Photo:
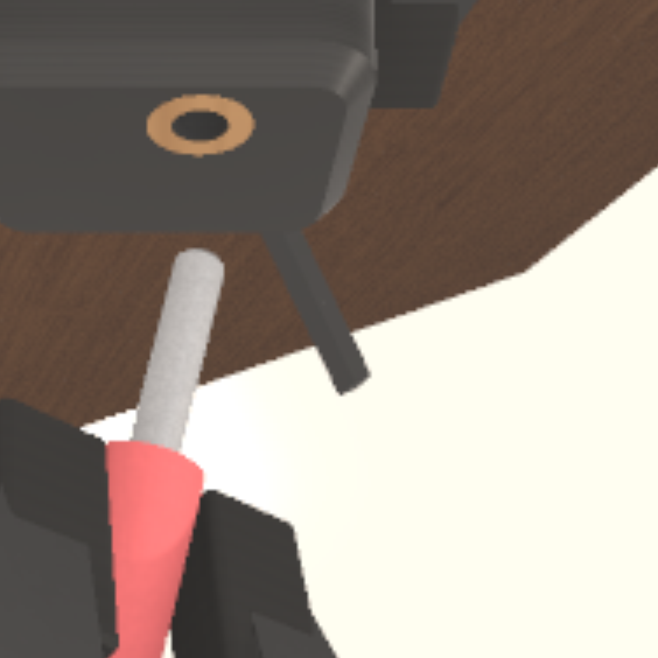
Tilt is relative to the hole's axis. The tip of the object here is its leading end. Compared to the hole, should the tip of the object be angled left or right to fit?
Left.

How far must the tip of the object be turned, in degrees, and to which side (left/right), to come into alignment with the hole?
13 degrees, left

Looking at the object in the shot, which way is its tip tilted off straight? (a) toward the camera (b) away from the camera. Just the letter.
b
